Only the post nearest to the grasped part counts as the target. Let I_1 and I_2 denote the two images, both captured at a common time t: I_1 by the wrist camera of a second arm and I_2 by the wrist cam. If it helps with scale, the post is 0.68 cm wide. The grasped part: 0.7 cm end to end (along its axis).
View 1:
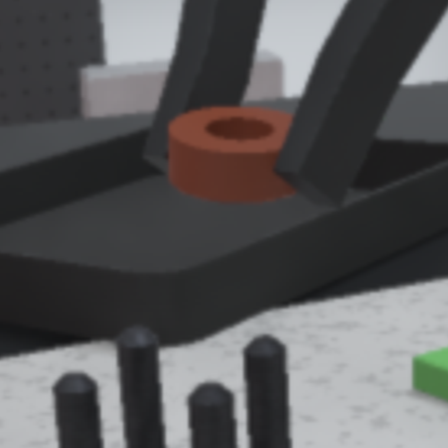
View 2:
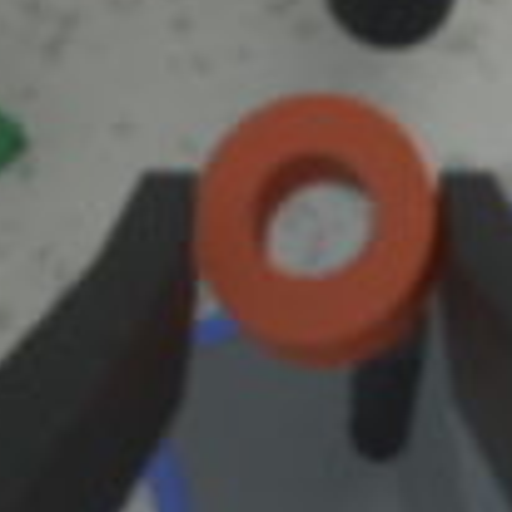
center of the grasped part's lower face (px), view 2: (325, 243)
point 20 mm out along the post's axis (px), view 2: (400, 256)
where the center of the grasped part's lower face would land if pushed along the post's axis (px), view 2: (324, 335)
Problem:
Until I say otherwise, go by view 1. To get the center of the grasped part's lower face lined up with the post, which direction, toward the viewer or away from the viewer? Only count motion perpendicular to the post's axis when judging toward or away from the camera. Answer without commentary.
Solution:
away
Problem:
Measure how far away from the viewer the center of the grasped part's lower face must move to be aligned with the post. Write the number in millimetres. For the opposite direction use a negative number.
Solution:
3
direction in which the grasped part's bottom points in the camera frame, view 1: [0.00, 0.88, 0.47]
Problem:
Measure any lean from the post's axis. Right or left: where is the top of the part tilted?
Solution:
right
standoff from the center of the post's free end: 30 mm
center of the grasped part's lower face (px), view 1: (237, 178)
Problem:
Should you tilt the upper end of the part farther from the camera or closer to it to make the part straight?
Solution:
farther
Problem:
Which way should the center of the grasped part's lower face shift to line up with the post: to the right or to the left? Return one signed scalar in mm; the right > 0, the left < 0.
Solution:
-6
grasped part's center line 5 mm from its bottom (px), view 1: (239, 142)
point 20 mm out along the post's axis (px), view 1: (200, 248)
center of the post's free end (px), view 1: (210, 385)
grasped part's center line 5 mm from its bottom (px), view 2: (314, 221)
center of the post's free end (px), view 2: (393, 315)
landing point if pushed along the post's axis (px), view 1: (250, 390)
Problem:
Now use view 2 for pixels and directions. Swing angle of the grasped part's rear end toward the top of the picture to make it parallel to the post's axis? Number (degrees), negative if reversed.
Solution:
-3
